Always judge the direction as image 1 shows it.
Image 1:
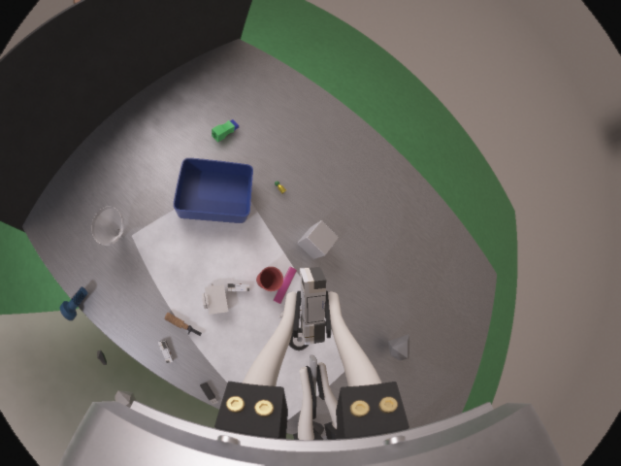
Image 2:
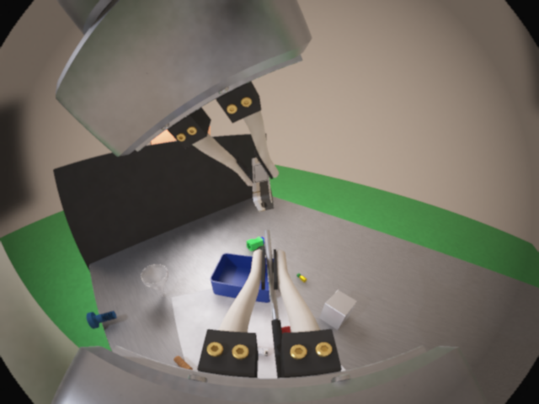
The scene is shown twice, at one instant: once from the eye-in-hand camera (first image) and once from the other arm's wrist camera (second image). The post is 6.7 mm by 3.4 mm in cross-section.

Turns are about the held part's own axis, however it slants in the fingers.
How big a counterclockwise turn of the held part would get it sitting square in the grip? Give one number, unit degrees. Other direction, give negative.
-11
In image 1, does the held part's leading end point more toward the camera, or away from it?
Away
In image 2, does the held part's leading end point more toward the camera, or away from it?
Toward
